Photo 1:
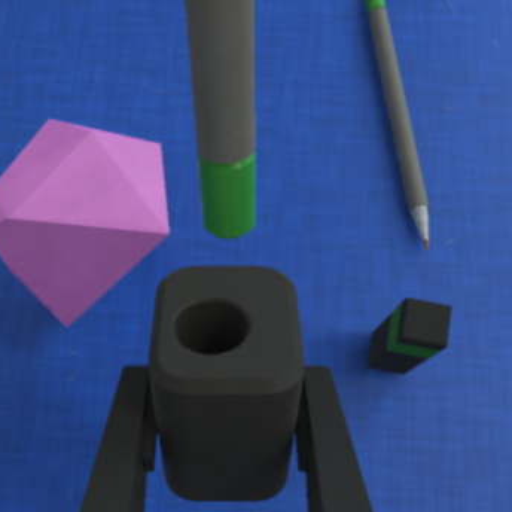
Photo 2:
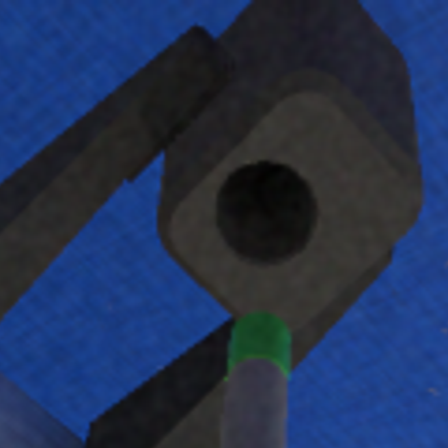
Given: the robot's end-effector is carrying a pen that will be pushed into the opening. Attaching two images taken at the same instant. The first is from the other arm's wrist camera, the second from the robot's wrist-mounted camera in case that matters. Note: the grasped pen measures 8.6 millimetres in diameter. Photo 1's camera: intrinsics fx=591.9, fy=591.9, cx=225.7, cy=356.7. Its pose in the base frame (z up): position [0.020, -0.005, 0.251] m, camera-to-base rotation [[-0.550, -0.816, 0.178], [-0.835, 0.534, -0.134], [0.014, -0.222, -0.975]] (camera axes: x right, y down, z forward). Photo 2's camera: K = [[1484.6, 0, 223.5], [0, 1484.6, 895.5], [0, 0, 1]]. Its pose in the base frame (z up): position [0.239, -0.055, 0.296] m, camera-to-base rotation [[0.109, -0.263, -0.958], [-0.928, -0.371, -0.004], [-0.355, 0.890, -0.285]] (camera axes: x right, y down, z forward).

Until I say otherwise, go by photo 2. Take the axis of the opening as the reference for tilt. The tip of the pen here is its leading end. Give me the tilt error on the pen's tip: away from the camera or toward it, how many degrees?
Away from the camera, 2°

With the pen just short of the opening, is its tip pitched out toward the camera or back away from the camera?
Back away from the camera

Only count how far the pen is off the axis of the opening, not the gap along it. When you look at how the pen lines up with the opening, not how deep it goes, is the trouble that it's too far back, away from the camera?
Yes

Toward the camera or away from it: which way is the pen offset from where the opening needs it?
Away

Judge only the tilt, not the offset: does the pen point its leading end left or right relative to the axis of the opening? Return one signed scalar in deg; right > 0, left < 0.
1
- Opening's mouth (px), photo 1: (210, 324)
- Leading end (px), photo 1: (229, 226)
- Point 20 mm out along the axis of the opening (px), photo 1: (208, 245)
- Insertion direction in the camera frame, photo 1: [0.00, 0.66, 0.75]
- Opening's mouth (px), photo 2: (264, 213)
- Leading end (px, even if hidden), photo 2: (260, 336)
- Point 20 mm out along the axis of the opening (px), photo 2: (262, 278)
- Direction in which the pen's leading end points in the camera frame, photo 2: [0.05, -0.75, 0.66]
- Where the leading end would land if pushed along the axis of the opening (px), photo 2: (263, 247)
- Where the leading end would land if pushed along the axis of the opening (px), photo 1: (228, 338)
